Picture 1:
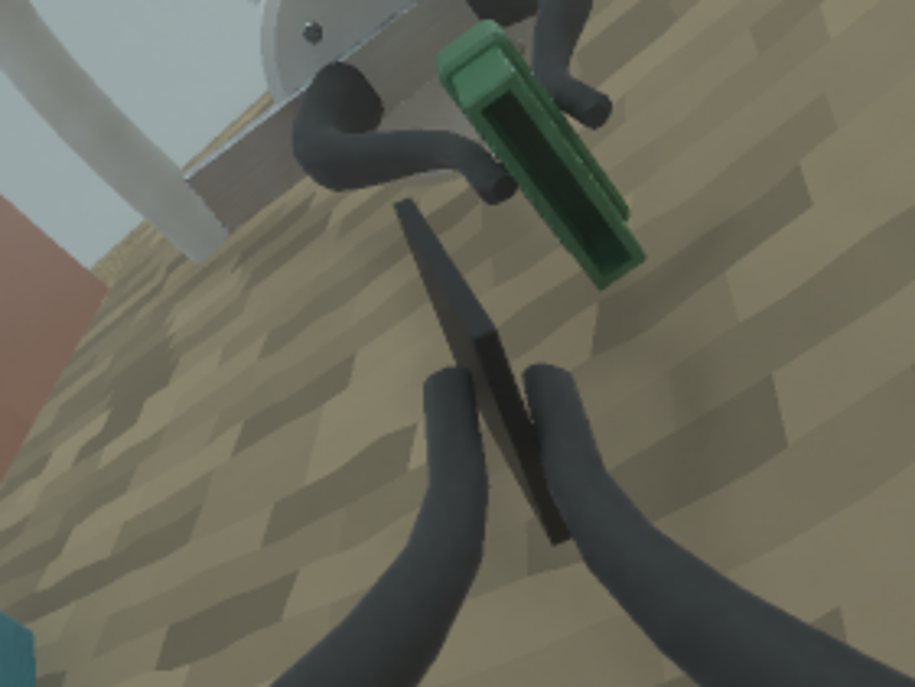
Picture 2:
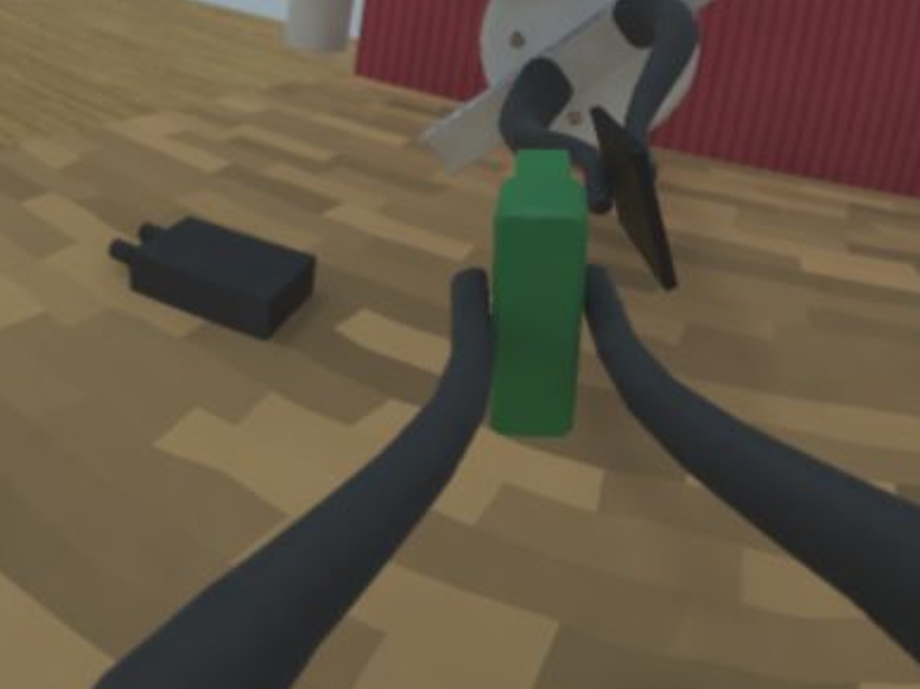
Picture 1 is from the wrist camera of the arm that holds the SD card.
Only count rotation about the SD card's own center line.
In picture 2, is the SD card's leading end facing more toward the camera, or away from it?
toward
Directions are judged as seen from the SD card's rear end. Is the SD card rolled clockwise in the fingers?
no
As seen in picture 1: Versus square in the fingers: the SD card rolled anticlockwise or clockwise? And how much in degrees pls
anticlockwise, 20 degrees
